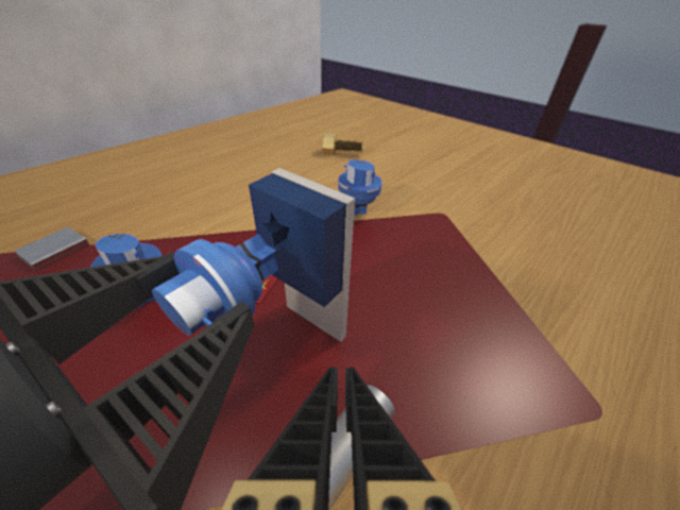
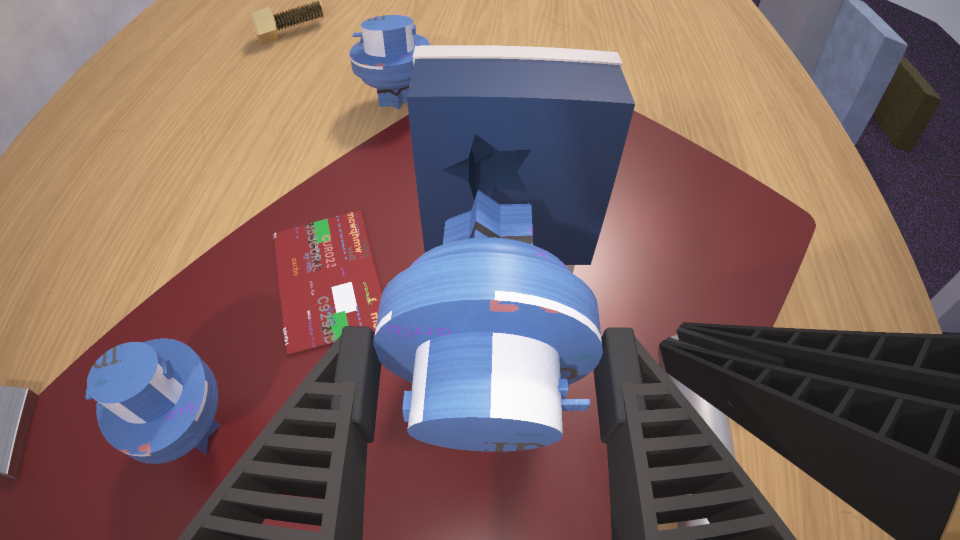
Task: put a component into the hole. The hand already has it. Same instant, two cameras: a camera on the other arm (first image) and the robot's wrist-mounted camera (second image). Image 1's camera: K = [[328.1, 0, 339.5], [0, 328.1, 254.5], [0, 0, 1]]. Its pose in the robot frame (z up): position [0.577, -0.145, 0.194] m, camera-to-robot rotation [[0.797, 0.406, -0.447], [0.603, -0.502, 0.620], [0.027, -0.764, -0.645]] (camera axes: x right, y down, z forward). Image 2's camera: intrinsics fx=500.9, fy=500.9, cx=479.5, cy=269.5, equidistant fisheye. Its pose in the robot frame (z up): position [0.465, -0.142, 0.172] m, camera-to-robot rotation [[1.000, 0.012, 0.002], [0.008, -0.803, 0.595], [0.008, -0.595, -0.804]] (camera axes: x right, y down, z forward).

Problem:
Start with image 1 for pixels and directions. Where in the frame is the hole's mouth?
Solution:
[277, 232]
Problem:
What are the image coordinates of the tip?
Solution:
[266, 252]
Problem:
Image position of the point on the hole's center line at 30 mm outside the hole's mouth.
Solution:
[232, 261]
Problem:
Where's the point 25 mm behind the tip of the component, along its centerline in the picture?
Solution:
[226, 277]
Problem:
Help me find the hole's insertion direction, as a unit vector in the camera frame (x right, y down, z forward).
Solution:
[0.60, -0.50, 0.62]
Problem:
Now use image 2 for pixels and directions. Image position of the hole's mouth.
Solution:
[490, 170]
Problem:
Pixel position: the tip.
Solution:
[491, 220]
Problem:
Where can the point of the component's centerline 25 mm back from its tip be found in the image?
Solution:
[489, 307]
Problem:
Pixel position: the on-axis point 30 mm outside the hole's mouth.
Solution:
[490, 268]
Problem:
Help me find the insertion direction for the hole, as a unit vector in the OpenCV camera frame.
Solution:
[0.01, -0.80, 0.60]
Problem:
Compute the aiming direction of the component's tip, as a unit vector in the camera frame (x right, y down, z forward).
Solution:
[0.04, -0.80, 0.60]
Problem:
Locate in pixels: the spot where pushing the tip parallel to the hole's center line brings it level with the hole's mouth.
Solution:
[491, 191]
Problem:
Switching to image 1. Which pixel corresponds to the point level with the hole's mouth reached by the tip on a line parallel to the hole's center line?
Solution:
[279, 243]
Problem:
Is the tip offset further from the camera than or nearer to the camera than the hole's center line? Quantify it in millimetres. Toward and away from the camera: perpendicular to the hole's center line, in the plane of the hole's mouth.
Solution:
5 mm further
